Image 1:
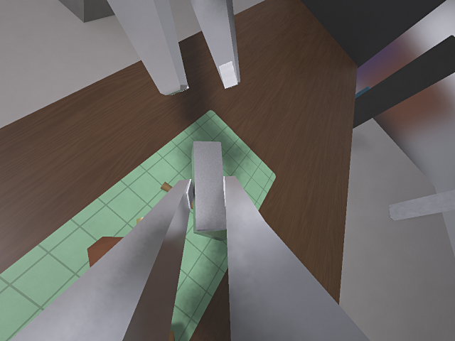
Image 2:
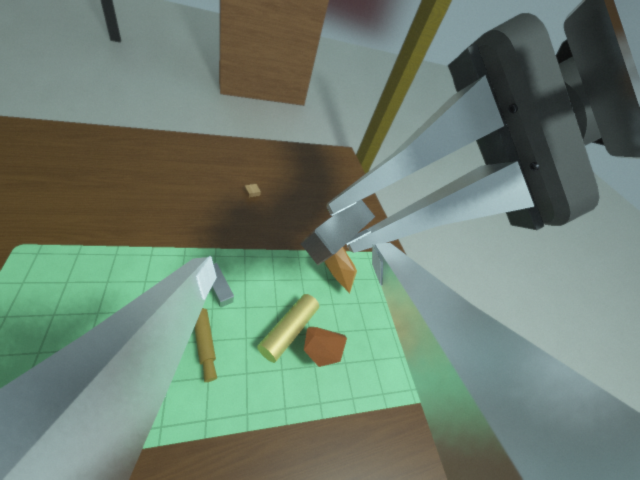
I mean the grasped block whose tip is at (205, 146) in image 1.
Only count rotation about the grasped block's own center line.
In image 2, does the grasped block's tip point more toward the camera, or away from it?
Toward
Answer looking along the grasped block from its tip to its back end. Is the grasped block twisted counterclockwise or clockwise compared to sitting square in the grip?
Counterclockwise
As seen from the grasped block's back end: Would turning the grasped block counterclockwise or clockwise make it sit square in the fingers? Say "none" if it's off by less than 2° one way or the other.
Counterclockwise
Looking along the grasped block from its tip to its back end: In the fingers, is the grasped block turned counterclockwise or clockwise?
Counterclockwise
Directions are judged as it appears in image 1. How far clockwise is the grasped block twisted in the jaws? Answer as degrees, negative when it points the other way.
15
